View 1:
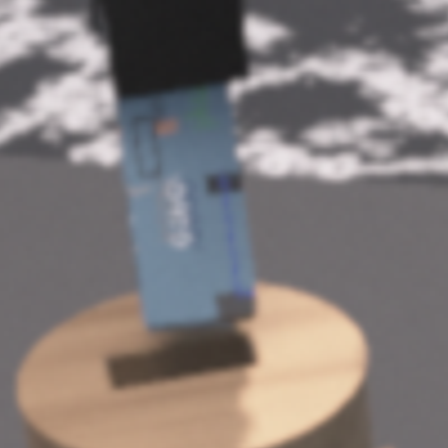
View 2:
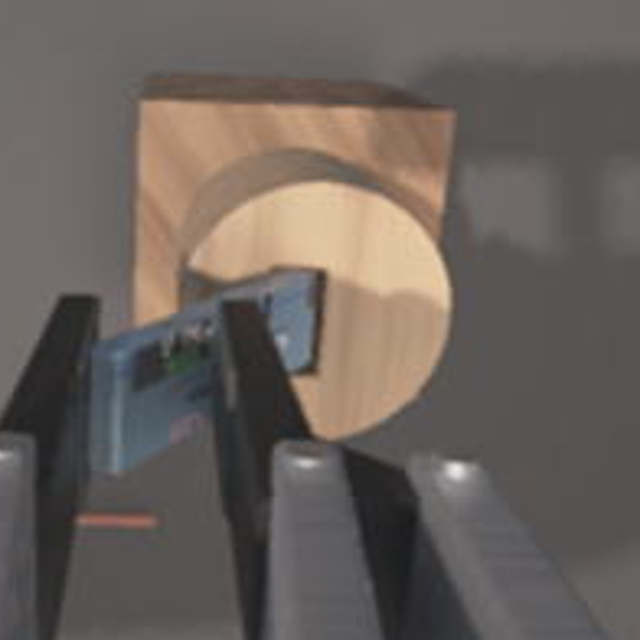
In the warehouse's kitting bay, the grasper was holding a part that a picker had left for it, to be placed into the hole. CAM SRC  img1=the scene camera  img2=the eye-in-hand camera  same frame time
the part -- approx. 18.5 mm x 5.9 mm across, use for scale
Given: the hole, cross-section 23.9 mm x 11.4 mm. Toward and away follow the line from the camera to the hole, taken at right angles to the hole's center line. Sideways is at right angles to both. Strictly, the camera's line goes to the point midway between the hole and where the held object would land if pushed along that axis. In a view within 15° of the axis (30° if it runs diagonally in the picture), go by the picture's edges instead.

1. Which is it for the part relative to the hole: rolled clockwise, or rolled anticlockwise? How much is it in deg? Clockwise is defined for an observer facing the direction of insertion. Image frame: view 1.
0°
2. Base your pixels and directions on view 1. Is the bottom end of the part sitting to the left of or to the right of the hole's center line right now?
right
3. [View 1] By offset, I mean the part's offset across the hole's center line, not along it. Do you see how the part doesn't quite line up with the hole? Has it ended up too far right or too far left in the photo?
It's ended up too far right.
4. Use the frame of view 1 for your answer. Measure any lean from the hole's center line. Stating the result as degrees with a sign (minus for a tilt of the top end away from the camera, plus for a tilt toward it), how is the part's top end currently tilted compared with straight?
-33°
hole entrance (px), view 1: [180, 359]
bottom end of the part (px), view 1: [201, 326]
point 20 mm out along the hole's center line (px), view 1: [165, 251]
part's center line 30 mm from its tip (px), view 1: [177, 141]
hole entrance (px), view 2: [296, 323]
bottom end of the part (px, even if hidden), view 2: [301, 313]
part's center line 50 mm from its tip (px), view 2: [168, 379]
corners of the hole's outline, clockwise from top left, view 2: [273, 268], [328, 269], [318, 377], [265, 375]
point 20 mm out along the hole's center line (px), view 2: [309, 359]
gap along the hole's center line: 5.5 mm
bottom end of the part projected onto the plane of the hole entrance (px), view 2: [298, 305]
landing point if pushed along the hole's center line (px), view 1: [205, 355]
